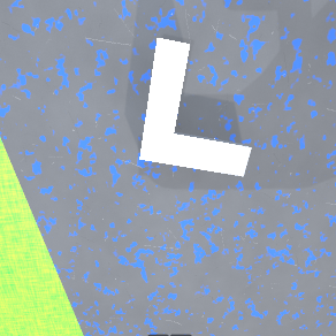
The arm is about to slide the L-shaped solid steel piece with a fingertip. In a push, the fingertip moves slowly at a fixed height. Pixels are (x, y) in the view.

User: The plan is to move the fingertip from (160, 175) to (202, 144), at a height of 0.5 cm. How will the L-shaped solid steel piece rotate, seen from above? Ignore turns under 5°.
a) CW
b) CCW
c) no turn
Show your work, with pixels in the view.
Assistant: In the view, it goes mostly right.
The center of mass is at (182, 126).
The push's line passes below the center of mass.
Pushing right, below the center of mass, turns it counterclockwise.
Answer: b
